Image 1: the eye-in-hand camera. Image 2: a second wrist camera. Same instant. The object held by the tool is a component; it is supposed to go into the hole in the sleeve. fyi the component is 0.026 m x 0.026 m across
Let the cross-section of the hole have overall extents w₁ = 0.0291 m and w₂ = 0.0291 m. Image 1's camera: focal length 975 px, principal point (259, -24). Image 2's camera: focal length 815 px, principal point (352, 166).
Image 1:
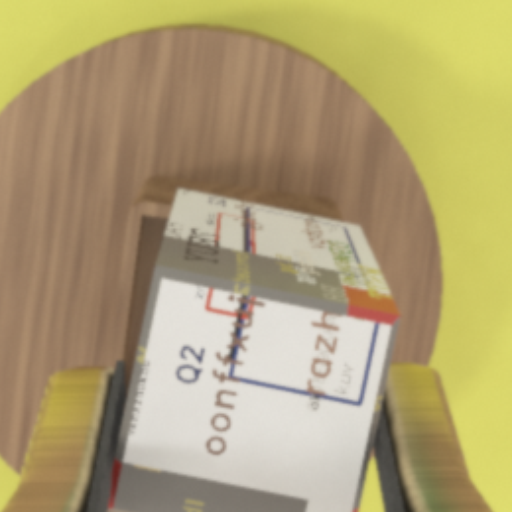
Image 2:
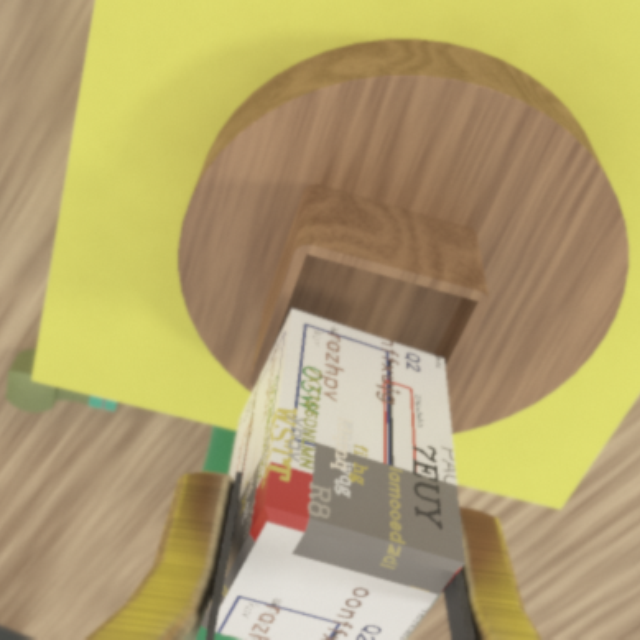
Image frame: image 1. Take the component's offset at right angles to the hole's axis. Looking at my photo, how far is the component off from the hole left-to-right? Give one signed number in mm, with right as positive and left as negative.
+3.2 mm
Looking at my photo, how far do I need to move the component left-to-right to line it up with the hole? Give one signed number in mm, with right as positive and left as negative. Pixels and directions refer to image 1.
-3.2 mm
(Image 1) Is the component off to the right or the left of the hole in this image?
The right
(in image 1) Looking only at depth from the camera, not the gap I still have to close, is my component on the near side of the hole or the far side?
It's on the near side.
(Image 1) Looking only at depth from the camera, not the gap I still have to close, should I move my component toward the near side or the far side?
Toward the far side.
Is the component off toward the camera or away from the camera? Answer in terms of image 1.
toward the camera
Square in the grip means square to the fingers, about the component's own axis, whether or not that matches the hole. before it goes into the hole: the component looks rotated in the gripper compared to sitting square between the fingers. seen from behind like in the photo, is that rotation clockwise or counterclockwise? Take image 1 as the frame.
clockwise
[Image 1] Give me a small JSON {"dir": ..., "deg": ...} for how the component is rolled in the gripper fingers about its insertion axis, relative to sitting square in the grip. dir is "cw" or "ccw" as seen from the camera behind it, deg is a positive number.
{"dir": "cw", "deg": 12}
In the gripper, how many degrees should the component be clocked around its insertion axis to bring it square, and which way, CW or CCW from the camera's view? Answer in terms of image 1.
12° CCW
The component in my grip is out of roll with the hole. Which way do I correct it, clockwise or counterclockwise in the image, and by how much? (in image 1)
Counterclockwise, by 4°.
